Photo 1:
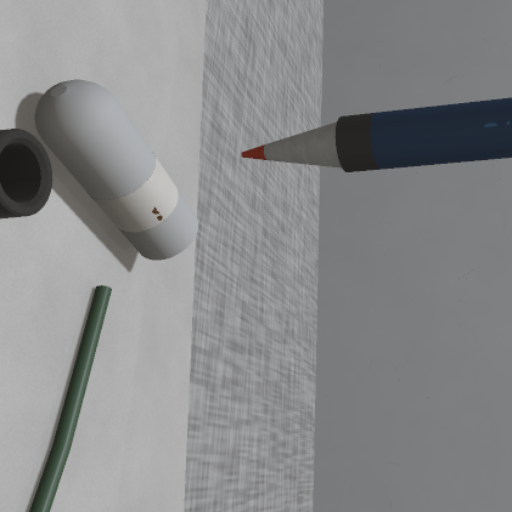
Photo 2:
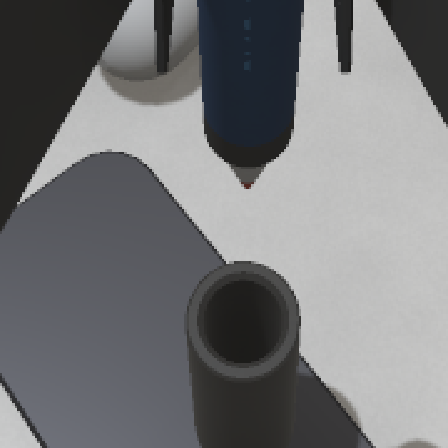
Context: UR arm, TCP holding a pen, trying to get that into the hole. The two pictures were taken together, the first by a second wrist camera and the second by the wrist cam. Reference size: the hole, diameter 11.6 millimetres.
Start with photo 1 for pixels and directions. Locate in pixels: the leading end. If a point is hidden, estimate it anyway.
(242, 154)
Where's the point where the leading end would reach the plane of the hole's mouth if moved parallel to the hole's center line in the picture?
(23, 176)
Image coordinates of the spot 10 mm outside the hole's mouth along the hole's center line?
(73, 167)
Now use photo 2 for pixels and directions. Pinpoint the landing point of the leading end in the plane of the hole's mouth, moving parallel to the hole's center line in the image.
(248, 321)
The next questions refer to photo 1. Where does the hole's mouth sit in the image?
(24, 172)
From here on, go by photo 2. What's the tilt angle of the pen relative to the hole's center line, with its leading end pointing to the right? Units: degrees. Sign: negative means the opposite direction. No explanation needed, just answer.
0
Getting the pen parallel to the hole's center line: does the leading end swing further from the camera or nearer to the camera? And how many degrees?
6° nearer
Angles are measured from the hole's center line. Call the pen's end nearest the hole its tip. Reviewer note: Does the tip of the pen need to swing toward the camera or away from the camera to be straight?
The tip needs to swing 6° toward the camera.
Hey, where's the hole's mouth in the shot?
(243, 318)
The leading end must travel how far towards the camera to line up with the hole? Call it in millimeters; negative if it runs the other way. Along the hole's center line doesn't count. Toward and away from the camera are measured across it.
-0.4
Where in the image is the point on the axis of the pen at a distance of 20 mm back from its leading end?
(248, 121)
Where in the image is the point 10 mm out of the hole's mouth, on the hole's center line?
(242, 291)
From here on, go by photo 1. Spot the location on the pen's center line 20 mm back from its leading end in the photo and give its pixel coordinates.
(347, 144)
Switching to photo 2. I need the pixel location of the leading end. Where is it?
(247, 185)
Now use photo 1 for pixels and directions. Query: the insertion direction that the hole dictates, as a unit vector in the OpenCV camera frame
[-0.99, 0.09, 0.11]
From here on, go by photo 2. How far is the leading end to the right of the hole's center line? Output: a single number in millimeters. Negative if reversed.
0.8
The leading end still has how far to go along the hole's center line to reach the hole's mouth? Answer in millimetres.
43.1 mm
